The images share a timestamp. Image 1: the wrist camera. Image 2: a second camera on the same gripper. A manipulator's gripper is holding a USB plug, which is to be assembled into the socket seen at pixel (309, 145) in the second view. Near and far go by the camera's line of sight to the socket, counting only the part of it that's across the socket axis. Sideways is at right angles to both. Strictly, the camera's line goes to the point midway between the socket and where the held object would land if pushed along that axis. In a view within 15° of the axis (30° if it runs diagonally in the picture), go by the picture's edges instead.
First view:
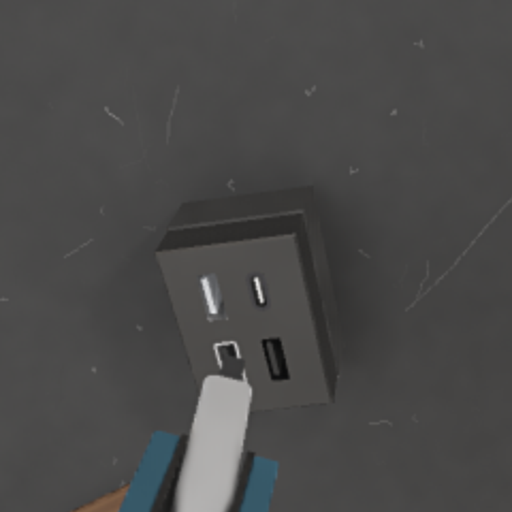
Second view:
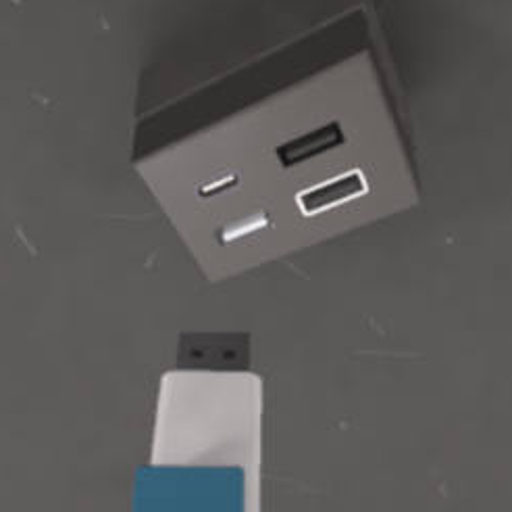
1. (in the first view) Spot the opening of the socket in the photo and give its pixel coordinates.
(275, 359)

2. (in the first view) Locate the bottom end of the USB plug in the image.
(228, 380)

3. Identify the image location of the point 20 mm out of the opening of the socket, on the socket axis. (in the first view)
(264, 399)

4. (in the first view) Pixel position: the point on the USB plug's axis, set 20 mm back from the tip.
(217, 432)

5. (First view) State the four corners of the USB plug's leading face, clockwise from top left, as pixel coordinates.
(223, 353), (245, 359), (233, 406), (212, 402)

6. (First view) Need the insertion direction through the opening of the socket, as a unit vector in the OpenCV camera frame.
[0.00, -0.54, 0.84]

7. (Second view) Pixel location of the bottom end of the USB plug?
(214, 341)

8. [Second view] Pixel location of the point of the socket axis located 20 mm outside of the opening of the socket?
(314, 211)

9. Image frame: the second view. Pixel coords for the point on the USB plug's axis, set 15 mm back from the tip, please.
(210, 404)

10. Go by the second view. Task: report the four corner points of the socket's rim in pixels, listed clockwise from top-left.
(274, 148), (336, 120), (346, 142), (284, 169)

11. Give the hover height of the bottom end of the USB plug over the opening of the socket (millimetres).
44

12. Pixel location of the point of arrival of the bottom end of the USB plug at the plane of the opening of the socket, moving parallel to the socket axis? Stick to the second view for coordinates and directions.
(219, 184)

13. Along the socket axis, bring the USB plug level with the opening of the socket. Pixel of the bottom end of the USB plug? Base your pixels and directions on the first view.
(259, 293)

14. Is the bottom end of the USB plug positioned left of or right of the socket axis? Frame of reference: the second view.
left

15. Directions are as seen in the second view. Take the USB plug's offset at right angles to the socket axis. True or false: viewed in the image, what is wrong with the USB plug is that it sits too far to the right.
False

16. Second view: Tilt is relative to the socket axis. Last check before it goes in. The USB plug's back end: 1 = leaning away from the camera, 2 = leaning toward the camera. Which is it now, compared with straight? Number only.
2

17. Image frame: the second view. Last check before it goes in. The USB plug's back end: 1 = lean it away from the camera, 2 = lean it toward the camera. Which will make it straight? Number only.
1

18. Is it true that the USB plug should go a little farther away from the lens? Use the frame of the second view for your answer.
No

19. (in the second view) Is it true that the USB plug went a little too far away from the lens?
Yes

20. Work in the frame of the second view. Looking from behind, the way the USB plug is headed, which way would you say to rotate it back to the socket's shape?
Counterclockwise.

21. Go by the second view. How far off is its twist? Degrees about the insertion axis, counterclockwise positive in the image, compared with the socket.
-26
